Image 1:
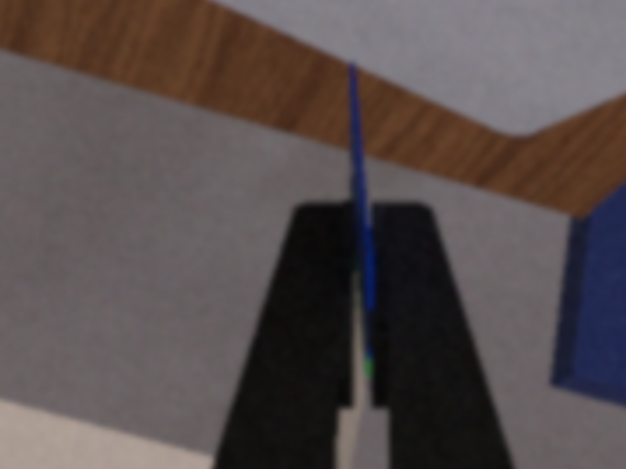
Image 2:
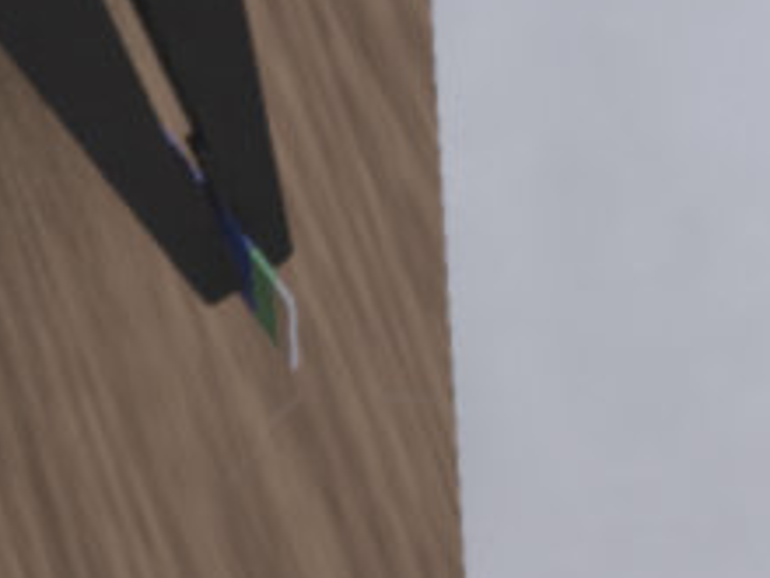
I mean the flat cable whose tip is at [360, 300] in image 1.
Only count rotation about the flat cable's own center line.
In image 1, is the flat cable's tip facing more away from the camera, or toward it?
away

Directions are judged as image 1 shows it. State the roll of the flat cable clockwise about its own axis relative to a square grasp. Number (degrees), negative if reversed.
-5

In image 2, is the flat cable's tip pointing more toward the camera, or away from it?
toward

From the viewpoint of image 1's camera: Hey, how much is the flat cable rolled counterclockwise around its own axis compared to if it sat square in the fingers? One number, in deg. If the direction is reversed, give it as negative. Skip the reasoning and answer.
5
